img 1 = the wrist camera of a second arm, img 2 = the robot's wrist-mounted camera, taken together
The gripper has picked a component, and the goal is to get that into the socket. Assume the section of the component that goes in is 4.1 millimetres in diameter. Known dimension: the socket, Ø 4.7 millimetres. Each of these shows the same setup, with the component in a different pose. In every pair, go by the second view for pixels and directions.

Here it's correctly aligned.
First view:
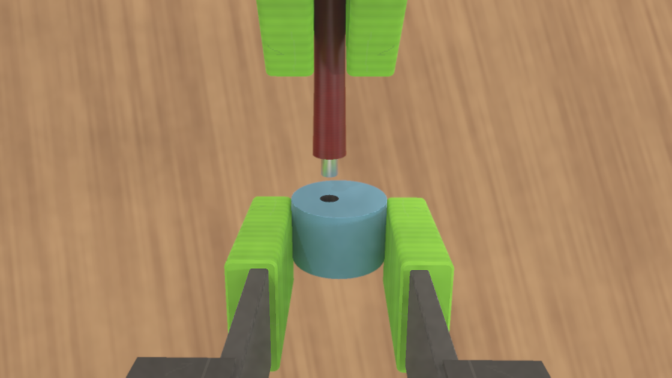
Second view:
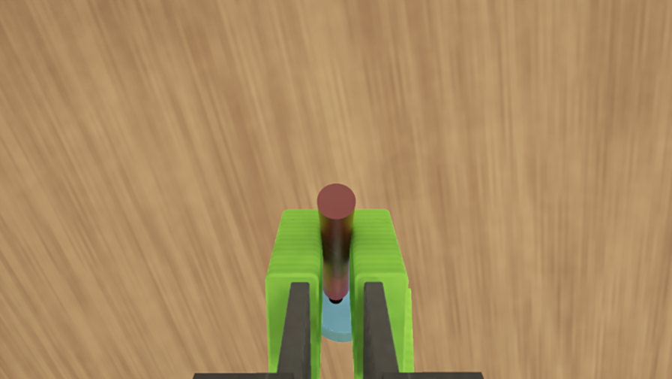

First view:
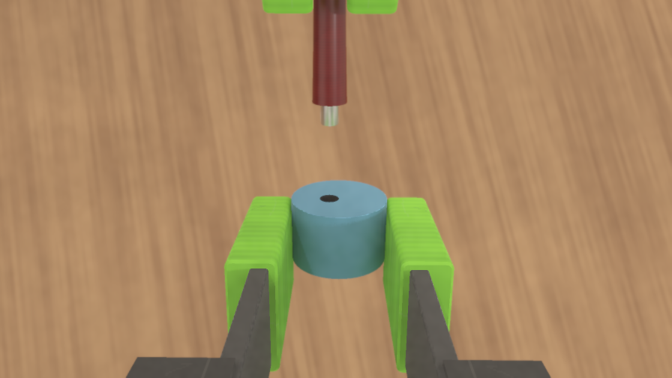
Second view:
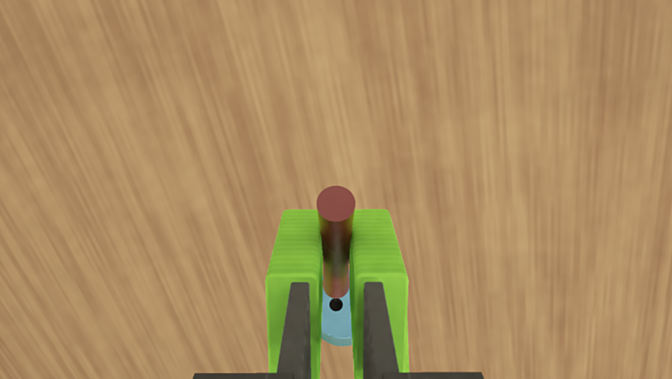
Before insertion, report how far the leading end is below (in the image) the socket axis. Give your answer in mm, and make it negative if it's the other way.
0
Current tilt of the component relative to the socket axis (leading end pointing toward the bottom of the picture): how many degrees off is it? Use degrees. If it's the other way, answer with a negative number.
0
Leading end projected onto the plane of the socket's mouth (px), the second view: (336, 304)
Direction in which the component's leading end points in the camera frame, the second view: [0.00, 0.42, 0.91]

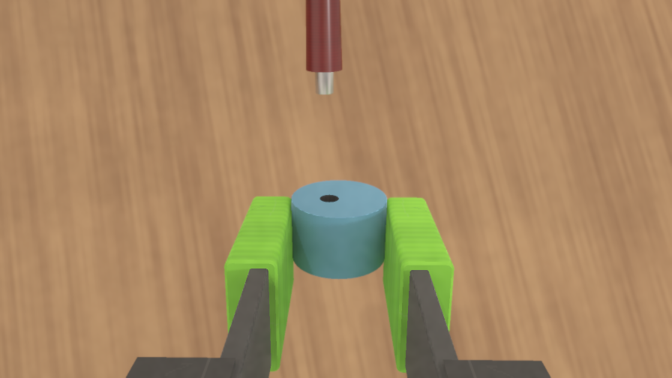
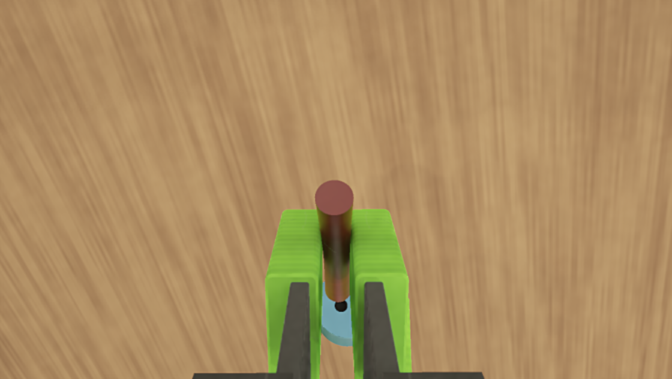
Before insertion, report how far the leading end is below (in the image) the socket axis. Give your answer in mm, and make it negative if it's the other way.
3
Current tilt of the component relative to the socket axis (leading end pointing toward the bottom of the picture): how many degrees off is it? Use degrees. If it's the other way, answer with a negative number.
1
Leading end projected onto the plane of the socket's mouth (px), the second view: (337, 314)
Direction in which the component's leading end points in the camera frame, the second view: [0.02, 0.45, 0.89]

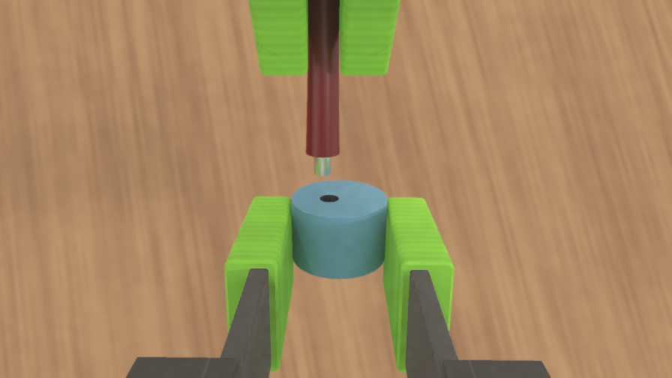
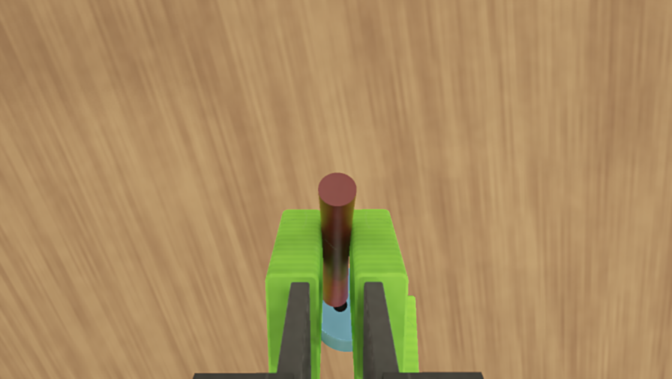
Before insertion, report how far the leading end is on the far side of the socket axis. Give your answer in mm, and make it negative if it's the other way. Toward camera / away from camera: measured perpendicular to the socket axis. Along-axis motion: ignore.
-1
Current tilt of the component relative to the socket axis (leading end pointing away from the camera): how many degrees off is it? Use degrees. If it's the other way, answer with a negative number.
-2
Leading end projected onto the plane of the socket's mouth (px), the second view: (334, 306)
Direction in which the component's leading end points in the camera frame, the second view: [-0.01, 0.50, 0.87]

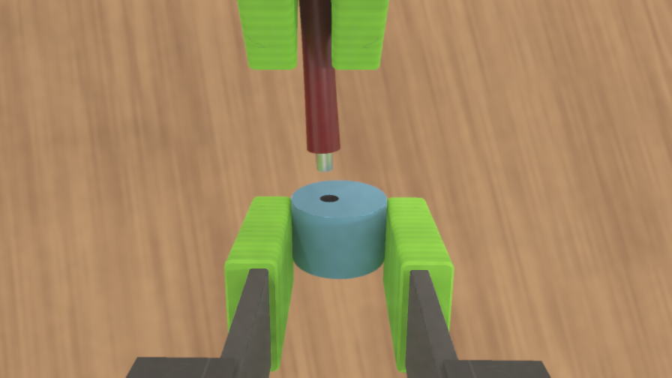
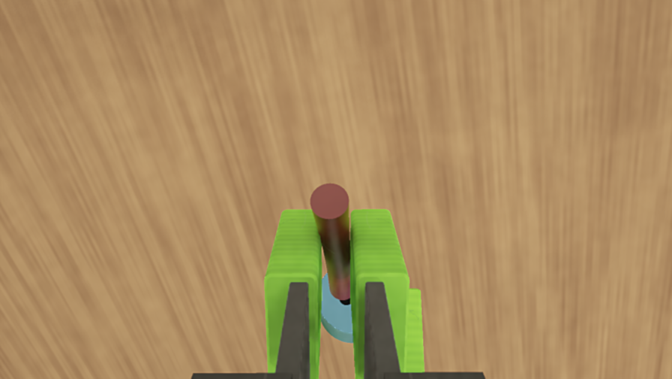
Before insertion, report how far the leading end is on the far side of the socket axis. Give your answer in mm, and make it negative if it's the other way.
0
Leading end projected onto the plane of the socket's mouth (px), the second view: (342, 298)
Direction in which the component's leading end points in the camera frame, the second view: [0.05, 0.43, 0.90]
